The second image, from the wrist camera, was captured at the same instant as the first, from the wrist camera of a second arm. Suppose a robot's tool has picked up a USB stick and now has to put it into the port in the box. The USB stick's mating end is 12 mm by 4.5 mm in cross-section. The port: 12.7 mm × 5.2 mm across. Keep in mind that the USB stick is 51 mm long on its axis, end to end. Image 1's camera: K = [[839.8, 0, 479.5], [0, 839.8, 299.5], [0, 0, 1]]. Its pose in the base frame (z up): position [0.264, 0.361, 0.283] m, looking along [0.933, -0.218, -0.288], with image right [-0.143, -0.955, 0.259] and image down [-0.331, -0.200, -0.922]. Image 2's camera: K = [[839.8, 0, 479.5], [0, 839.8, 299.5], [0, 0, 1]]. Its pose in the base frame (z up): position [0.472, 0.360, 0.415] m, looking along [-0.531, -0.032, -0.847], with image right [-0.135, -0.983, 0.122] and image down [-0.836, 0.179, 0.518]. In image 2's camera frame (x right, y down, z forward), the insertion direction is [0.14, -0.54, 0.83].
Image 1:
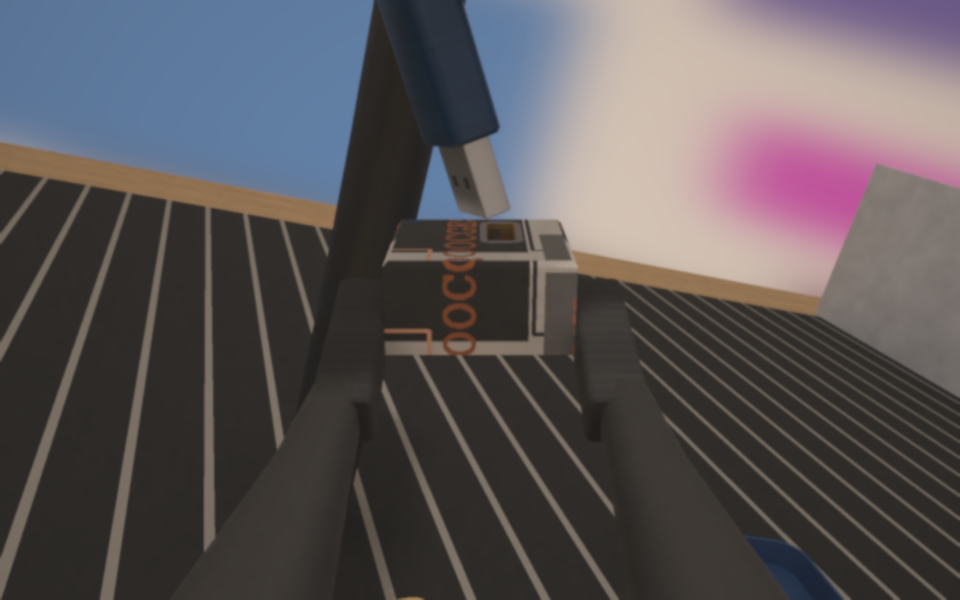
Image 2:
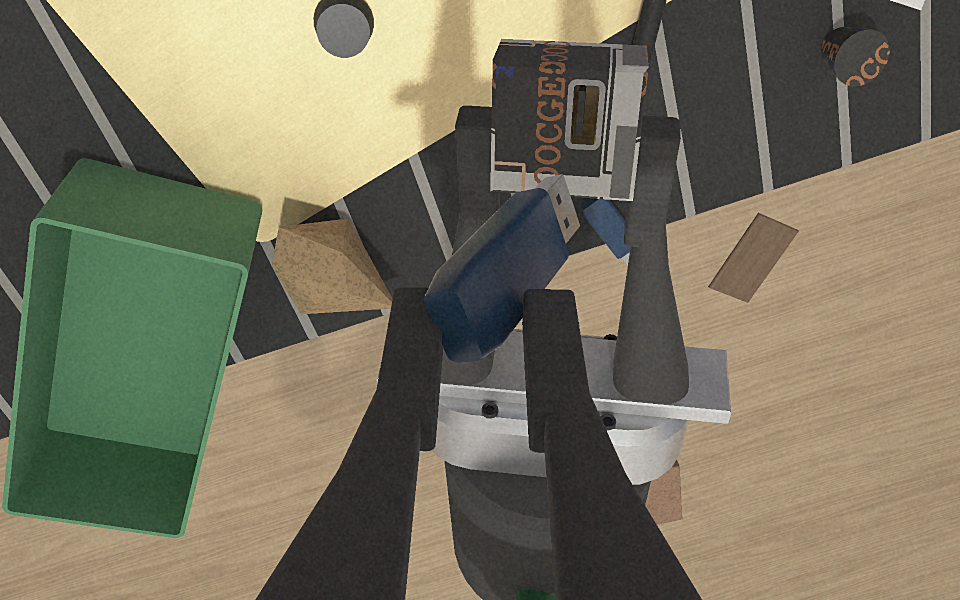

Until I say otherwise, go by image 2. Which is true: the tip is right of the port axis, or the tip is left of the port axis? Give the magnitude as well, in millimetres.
2.4 mm left
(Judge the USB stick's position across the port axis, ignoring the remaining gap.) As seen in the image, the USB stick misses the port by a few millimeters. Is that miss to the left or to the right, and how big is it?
To the left, 2.4 mm
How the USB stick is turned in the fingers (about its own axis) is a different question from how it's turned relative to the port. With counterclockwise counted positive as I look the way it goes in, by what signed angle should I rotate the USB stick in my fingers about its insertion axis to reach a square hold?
-22°
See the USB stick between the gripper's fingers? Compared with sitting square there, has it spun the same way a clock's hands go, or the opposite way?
It has spun the opposite way to a clock's hands, by 22°.
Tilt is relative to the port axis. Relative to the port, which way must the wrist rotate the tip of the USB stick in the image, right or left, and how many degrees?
Left, 17 degrees
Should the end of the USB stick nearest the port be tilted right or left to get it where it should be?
left
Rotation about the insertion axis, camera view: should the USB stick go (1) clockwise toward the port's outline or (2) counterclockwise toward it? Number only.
1
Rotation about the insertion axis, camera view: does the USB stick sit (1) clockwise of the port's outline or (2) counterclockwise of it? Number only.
2
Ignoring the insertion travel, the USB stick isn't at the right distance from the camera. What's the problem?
It's too far from the camera.
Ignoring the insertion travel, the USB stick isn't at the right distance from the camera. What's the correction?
Bring it closer to the camera.
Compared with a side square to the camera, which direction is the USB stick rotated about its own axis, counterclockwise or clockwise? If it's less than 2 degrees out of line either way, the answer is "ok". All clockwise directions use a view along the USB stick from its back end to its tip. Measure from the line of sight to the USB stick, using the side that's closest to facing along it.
Clockwise
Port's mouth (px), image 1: (500, 231)
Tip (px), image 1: (484, 211)
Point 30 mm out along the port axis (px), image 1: (502, 59)
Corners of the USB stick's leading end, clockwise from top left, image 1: (458, 212), (483, 202), (511, 209), (485, 220)
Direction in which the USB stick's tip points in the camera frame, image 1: [0.30, 0.90, 0.31]
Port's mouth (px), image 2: (584, 115)
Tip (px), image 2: (562, 201)
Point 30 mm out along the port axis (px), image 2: (578, 176)
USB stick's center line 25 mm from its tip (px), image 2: (515, 255)
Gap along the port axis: 7.6 mm
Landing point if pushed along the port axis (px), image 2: (564, 186)
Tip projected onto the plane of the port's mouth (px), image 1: (484, 256)
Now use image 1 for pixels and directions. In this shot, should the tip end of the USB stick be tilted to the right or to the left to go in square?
It should be tilted to the left.
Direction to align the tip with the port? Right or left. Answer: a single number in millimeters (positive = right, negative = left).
2.8
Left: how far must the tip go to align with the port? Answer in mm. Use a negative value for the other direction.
-2.8
